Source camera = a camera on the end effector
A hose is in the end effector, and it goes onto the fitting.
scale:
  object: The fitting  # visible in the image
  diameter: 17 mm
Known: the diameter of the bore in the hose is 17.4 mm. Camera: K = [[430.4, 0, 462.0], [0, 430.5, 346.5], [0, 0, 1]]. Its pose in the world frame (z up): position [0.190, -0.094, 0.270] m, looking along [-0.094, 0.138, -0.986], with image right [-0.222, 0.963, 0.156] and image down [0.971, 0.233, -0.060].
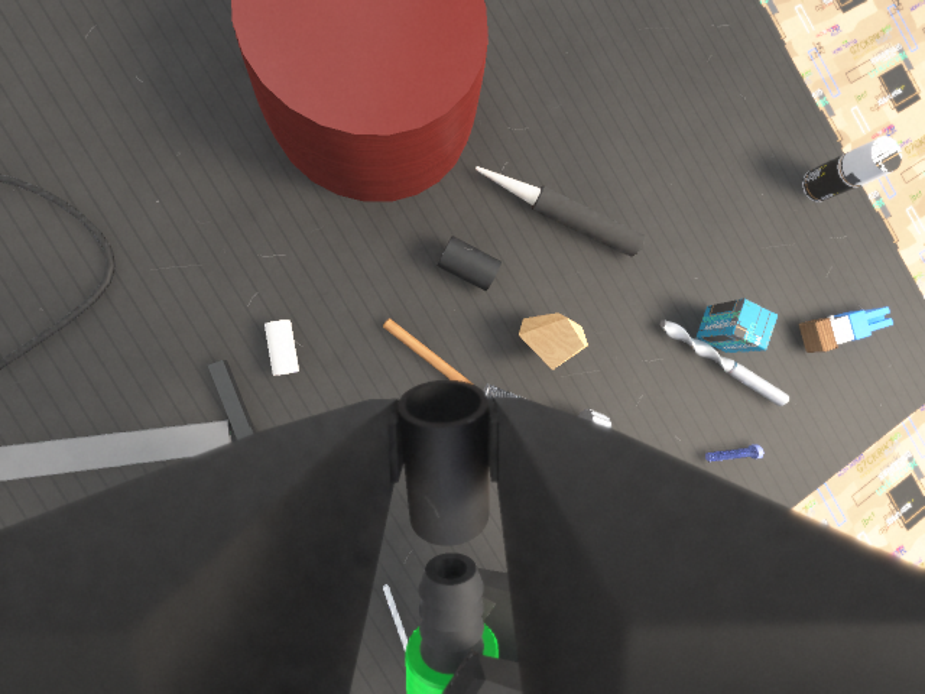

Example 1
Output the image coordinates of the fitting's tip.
[450, 568]
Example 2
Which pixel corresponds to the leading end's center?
[449, 513]
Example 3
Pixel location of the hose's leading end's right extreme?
[488, 511]
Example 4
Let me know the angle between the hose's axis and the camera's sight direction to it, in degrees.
45°
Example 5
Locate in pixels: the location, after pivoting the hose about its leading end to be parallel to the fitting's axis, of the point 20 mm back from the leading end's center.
[448, 440]
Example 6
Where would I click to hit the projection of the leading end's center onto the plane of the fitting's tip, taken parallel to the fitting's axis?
[450, 560]
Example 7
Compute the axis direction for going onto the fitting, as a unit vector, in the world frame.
[0.95, 0.26, -0.18]
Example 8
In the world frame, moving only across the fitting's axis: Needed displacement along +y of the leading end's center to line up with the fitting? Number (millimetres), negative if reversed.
-0.1
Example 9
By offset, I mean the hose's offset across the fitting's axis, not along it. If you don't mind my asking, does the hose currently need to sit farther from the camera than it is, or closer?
closer
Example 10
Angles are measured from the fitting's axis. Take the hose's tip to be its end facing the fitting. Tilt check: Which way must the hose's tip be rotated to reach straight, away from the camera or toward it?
The tip must be rotated 17° toward the camera.
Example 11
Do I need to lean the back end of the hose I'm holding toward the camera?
No.
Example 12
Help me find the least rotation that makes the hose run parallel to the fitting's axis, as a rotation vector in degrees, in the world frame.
[4, -16, -4]
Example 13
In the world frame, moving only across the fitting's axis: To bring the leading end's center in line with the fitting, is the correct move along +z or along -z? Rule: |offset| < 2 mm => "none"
+z
